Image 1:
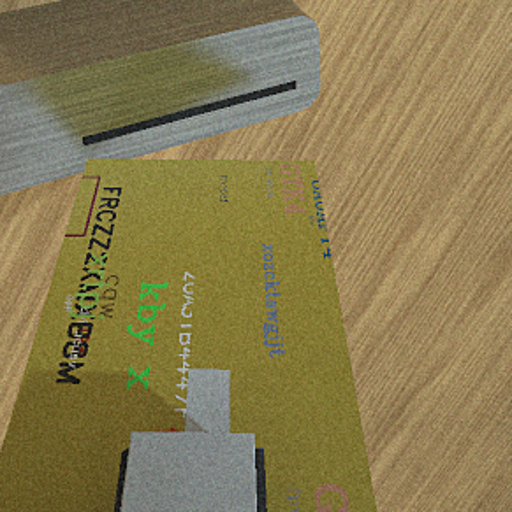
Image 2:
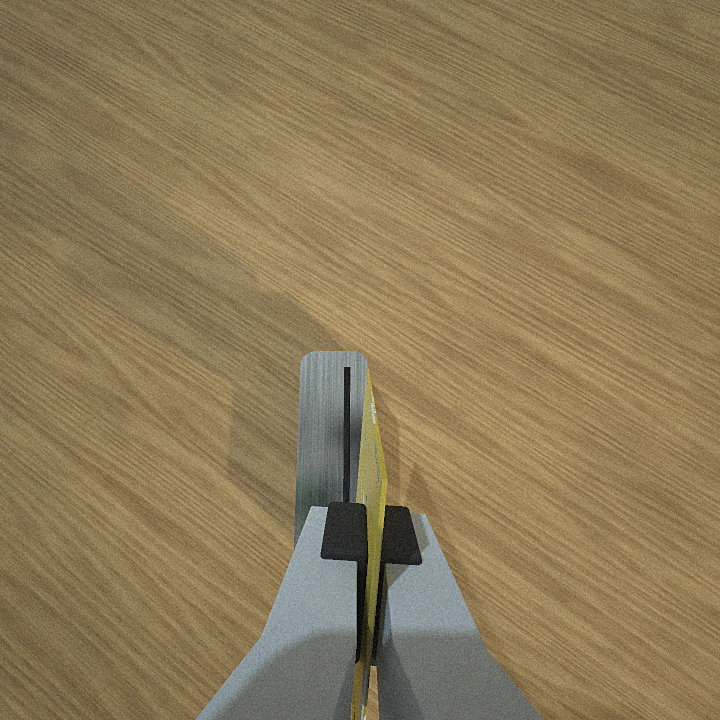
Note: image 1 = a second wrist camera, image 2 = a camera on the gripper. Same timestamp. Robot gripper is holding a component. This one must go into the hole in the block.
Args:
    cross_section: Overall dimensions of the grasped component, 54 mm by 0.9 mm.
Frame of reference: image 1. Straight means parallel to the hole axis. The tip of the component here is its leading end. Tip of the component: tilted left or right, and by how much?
Right by 19°

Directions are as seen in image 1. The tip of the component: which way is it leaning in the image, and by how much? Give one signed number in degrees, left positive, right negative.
-19°

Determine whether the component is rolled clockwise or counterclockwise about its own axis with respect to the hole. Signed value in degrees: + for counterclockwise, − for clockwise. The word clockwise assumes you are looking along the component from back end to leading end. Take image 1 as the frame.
-5

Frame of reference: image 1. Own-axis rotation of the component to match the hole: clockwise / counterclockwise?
Counterclockwise

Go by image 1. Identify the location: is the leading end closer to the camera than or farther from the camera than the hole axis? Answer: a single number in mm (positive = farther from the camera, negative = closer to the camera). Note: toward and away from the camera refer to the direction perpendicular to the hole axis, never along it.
5.7

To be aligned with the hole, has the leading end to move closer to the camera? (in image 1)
Yes
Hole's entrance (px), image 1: (194, 111)
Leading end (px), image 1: (201, 160)
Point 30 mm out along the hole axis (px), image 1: (234, 192)
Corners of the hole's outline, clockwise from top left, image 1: (81, 137), (296, 80), (296, 88), (83, 146)
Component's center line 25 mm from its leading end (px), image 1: (195, 248)
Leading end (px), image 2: (362, 440)
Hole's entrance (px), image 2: (346, 434)
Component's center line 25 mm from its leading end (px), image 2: (362, 469)
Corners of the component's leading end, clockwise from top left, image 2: (366, 373), (368, 373), (358, 503), (355, 503)
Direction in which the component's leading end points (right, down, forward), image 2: [0.00, -0.13, 0.99]
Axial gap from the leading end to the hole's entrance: 10.4 mm
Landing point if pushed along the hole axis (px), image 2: (362, 439)
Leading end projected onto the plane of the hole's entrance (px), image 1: (189, 134)
